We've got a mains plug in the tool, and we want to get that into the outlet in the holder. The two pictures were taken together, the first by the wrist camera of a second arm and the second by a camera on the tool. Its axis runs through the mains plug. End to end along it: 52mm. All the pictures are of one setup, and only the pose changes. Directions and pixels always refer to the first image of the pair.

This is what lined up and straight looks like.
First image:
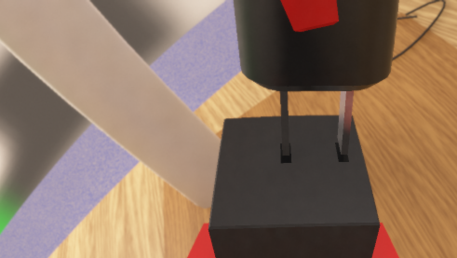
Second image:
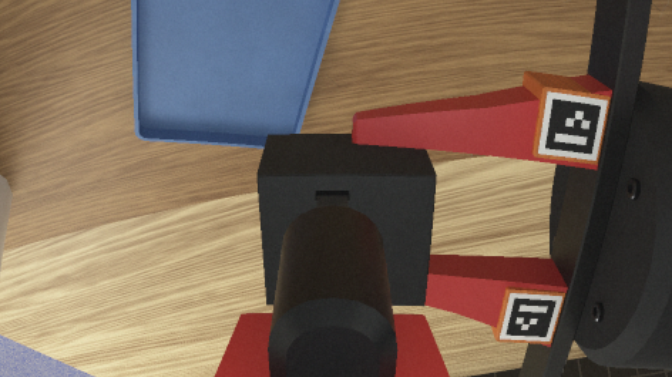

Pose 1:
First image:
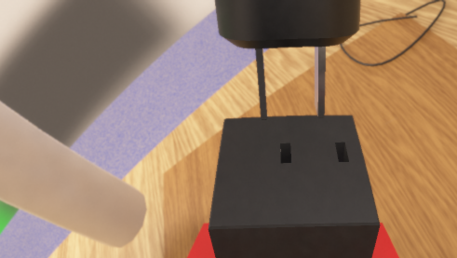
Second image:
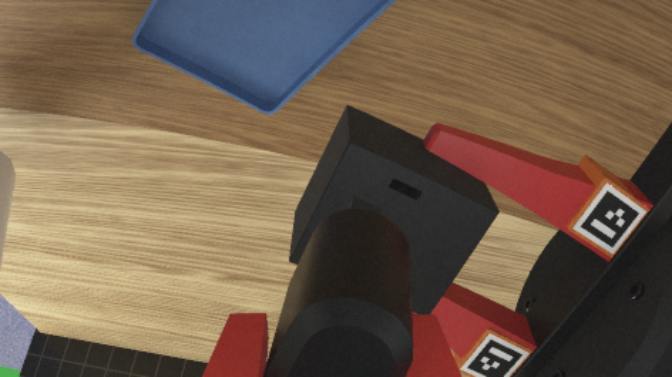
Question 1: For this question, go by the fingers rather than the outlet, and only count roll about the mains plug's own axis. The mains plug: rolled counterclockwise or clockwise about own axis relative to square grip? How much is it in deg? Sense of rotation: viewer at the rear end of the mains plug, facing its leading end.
Clockwise, 24 deg
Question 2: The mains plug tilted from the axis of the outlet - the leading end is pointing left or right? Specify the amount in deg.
0 deg
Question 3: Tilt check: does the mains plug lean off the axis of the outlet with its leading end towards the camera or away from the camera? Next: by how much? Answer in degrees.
Towards, 5 deg
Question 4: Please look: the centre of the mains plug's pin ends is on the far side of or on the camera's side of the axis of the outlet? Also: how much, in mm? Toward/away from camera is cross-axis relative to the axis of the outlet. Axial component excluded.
Far side, 7 mm
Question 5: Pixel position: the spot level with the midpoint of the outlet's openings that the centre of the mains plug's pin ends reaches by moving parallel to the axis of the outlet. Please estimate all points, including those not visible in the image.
(292, 133)

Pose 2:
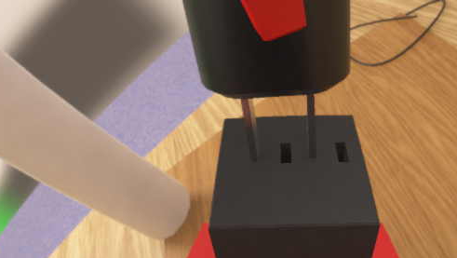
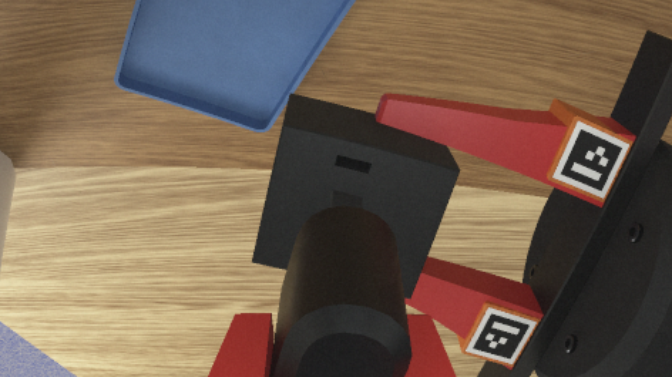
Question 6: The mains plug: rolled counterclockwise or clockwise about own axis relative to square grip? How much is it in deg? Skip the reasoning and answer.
Clockwise, 17 deg
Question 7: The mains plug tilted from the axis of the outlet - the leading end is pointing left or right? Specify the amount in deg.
Right, 3 deg
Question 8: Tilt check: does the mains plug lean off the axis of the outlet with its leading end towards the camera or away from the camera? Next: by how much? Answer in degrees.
0 deg
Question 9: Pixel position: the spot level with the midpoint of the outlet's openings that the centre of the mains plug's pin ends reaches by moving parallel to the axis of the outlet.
(283, 153)

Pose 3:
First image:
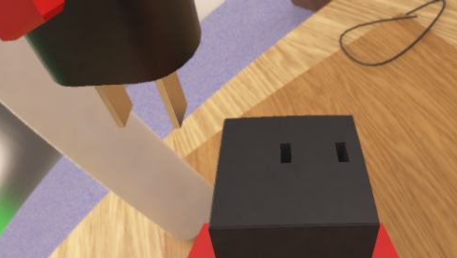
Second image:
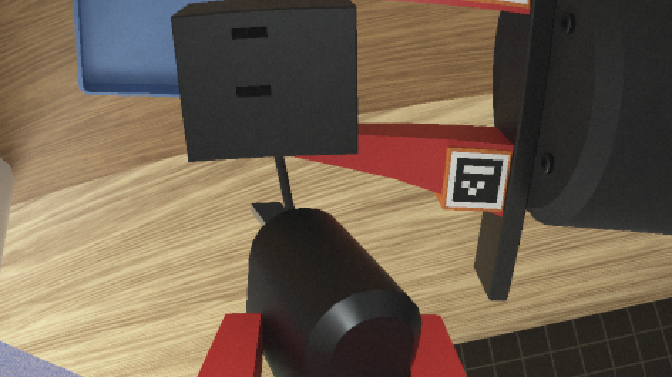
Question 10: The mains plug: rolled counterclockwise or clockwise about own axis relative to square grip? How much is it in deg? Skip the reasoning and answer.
Clockwise, 7 deg
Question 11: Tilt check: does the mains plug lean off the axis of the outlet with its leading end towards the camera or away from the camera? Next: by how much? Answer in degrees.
Away, 18 deg
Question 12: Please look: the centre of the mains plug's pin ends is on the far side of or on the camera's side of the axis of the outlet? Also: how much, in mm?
Far side, 4 mm
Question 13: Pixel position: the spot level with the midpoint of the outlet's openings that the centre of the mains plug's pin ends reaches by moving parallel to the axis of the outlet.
(165, 160)

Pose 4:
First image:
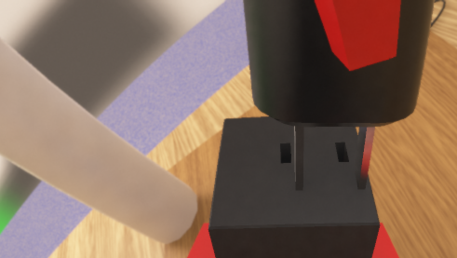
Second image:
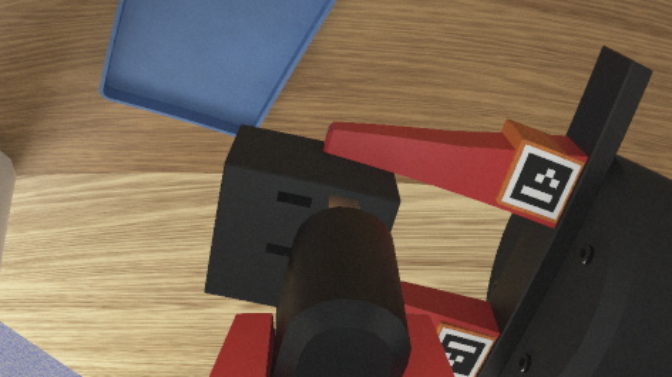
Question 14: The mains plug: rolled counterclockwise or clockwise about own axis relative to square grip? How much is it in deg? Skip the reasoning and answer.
Clockwise, 15 deg
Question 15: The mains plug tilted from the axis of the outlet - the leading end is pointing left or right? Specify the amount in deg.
0 deg
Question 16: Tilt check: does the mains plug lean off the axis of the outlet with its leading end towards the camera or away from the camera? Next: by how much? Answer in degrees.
0 deg
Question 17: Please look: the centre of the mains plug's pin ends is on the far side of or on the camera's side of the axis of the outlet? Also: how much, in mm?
Camera's side, 9 mm
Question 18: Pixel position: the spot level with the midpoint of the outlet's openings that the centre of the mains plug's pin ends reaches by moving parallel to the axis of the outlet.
(329, 181)

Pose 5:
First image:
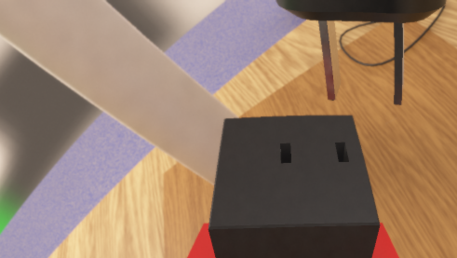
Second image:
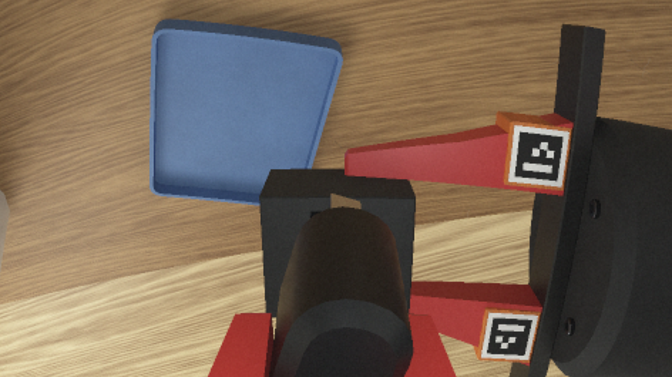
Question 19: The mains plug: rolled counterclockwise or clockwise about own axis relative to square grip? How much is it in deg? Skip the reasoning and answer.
Clockwise, 17 deg
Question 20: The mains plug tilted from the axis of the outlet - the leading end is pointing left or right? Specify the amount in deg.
Right, 7 deg
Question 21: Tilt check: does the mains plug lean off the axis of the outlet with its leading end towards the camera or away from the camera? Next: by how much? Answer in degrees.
Away, 2 deg
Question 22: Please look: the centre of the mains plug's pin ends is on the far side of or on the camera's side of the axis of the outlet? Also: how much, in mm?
Camera's side, 1 mm
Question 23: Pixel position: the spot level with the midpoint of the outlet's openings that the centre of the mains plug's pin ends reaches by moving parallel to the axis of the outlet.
(358, 159)
